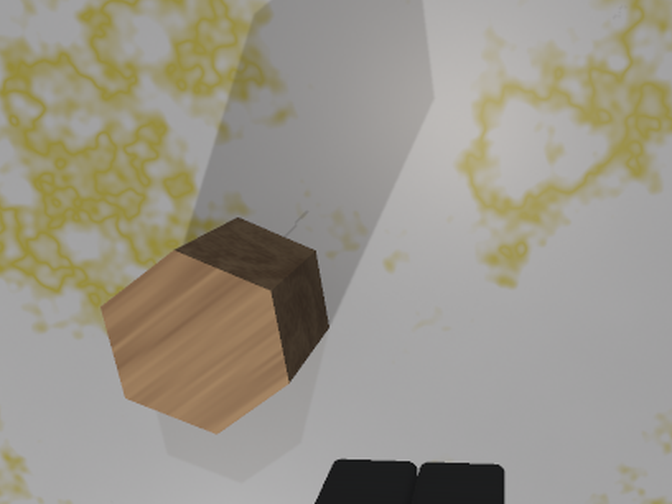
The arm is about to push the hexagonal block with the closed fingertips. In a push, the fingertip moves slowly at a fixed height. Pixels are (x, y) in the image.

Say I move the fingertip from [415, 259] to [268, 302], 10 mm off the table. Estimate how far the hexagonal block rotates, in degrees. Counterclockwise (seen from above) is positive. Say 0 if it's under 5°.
0
